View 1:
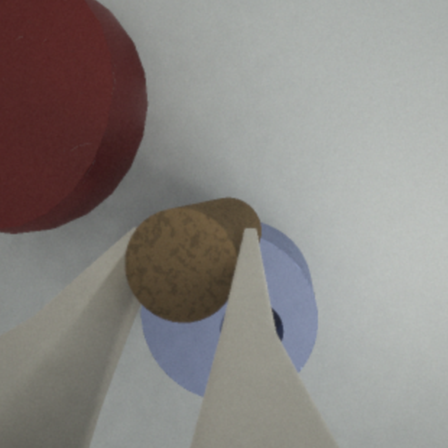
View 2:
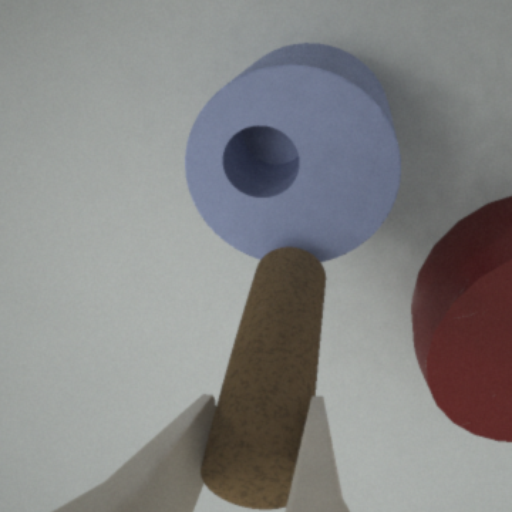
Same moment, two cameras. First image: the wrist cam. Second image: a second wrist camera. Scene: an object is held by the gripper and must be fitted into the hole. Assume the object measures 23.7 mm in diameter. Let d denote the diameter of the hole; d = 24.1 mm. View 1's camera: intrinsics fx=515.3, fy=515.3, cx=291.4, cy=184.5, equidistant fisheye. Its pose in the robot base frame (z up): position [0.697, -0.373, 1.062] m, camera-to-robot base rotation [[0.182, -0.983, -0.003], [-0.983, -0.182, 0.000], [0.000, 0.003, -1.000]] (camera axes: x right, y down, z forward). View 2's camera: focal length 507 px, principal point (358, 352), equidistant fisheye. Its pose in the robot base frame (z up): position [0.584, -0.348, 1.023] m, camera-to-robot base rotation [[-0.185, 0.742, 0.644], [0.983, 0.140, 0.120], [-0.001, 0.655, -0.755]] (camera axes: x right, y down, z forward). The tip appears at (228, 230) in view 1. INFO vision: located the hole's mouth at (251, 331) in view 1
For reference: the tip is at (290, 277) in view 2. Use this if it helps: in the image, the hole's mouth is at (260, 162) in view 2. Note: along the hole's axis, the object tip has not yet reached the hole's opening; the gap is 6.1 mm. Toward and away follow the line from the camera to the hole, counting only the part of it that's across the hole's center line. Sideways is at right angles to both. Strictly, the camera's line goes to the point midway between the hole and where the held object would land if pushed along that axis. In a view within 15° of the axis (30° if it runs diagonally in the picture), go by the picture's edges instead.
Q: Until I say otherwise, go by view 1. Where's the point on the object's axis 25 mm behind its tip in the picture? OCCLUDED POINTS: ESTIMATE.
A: (218, 238)
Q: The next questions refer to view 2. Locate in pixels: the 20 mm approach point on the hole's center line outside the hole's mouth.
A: (248, 187)
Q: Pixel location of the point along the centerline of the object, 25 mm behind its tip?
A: (281, 323)
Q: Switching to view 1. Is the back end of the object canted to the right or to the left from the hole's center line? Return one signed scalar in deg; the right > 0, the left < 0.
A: 0
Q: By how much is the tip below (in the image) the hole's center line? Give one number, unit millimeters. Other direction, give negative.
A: -38.6
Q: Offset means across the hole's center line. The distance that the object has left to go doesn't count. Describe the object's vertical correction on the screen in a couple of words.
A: Move it down
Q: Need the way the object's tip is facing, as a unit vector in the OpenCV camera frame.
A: [0.00, 0.00, 1.00]
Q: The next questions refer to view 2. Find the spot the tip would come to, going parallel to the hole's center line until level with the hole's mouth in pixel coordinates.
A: (292, 268)
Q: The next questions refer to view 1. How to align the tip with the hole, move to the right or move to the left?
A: right
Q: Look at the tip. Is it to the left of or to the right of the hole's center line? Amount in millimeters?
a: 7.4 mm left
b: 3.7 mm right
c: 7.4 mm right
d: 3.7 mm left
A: a
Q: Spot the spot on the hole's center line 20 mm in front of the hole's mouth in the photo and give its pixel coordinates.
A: (247, 347)
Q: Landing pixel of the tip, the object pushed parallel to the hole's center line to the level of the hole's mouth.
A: (230, 229)
